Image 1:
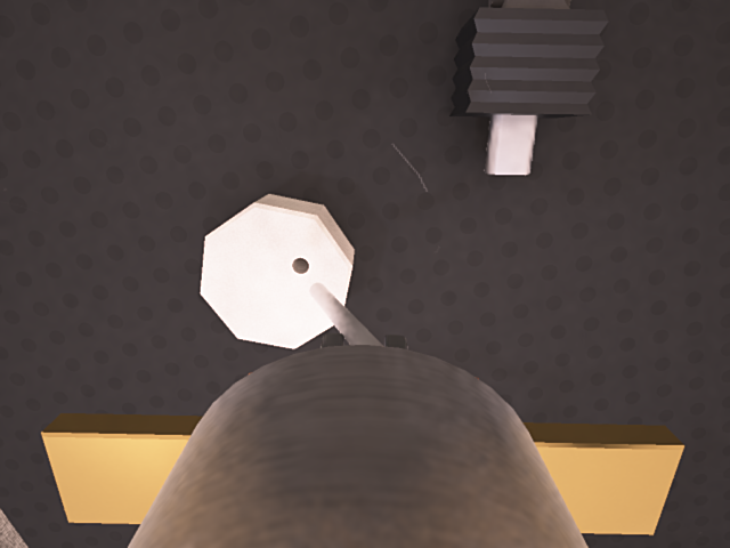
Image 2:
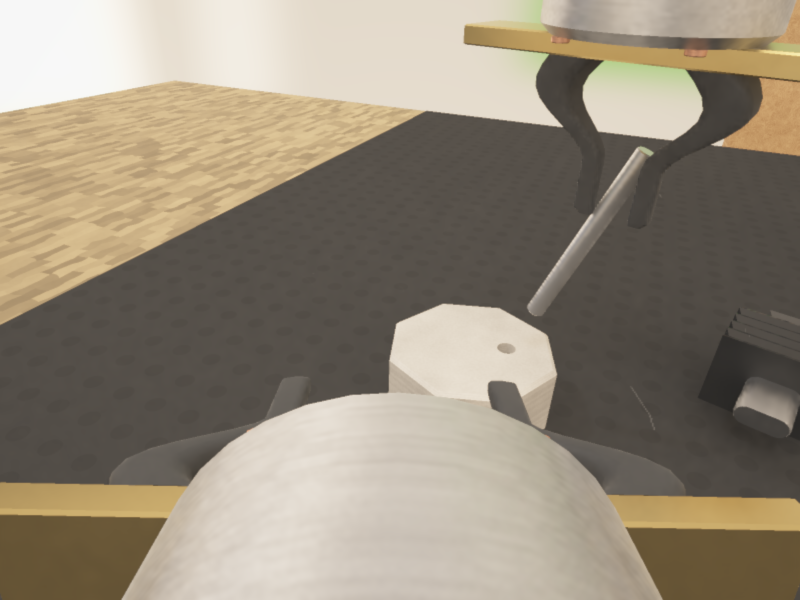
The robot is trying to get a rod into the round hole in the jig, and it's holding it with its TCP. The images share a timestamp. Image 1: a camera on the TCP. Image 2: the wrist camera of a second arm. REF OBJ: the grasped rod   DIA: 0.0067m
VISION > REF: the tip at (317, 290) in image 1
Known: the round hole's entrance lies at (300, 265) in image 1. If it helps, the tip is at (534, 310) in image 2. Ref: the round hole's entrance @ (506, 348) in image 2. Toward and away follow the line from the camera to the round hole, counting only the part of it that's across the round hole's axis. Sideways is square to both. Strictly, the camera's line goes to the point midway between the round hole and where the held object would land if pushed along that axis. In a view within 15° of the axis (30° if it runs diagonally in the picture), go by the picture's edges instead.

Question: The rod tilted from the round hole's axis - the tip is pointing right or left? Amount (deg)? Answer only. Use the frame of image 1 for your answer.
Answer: 17° left

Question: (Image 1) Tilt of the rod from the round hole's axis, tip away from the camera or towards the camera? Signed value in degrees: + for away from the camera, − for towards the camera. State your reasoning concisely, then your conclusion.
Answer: Tip at (317, 290)
50 mm back along its center line: (359, 337)
If it were straight, that would be at (296, 352)
The difference has a component of 31.7 px towards the camera
At about 3.15 px/mm, that's 31.7 / 3.15 = 10.1 mm
Its tail end leans asin(10.1 / 50) = 12° that way, so its tip points away from the camera
Answer: 12
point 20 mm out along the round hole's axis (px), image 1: (293, 280)
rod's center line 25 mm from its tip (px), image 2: (569, 261)
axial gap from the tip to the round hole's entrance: 23.9 mm
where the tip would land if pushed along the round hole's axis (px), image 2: (525, 360)
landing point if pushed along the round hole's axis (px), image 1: (323, 271)

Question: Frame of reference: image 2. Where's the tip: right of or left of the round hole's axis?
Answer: right

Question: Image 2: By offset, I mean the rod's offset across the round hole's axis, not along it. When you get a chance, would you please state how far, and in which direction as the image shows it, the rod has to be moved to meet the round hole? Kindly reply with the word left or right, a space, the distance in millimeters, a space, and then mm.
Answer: left 8.3 mm

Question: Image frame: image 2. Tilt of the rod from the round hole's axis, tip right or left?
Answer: left
